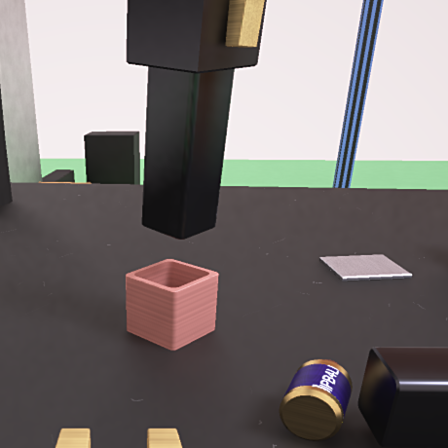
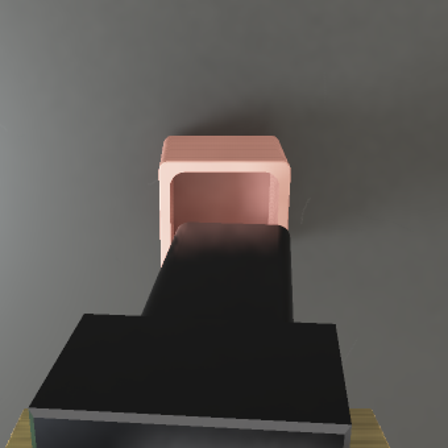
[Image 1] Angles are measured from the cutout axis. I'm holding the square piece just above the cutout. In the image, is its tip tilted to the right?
No
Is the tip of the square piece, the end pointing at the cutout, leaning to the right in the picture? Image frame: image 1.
No
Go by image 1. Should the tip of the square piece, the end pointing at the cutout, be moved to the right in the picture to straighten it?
Yes
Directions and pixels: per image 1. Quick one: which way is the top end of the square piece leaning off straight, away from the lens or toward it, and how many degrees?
Toward the lens, 5.2°
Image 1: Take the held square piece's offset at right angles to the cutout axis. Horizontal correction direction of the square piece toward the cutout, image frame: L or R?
L
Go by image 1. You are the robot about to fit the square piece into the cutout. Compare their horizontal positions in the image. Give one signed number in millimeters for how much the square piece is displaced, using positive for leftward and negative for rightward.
-3.3 mm
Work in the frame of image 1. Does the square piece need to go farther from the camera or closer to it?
Closer to the camera, by 6.2 mm.
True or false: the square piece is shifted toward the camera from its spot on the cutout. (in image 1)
False
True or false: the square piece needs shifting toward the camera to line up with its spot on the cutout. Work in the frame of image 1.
True
